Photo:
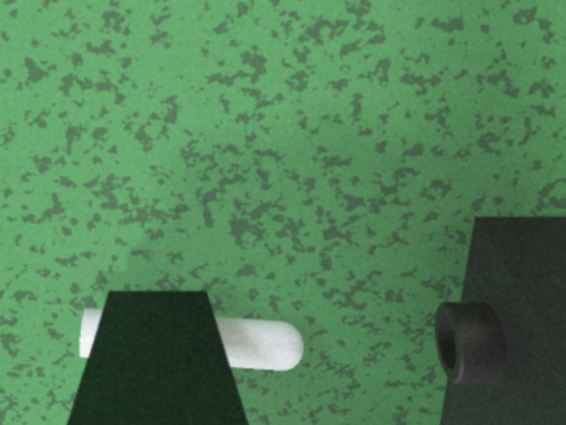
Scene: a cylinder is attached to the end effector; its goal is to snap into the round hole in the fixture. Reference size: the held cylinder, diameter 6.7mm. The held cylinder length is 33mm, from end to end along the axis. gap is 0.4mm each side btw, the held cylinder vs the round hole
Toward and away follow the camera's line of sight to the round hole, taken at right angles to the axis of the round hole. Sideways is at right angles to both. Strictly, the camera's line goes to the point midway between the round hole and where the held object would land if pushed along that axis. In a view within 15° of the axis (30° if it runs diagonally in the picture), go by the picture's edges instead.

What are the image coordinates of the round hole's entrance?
x=446, y=342
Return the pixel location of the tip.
x=302, y=346
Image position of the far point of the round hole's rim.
x=438, y=342
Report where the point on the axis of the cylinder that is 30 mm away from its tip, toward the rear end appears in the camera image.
x=105, y=333
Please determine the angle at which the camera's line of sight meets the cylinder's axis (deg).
80°
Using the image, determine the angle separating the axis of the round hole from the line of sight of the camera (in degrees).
71°
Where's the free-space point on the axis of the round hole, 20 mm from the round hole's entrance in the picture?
x=315, y=342
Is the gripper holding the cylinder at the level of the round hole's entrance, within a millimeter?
No
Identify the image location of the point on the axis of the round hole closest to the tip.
x=301, y=342
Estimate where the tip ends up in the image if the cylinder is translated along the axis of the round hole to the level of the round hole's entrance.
x=448, y=346
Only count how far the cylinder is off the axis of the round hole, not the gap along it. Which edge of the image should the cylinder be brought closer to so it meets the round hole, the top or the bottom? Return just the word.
top
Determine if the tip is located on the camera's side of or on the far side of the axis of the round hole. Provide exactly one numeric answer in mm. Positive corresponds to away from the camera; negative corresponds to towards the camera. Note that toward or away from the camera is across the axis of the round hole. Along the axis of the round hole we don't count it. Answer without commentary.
-0.6
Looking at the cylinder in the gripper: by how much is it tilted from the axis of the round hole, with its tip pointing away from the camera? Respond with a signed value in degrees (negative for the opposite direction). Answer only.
0
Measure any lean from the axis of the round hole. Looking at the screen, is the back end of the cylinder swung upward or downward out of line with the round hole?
upward
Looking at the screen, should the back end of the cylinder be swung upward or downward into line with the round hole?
downward
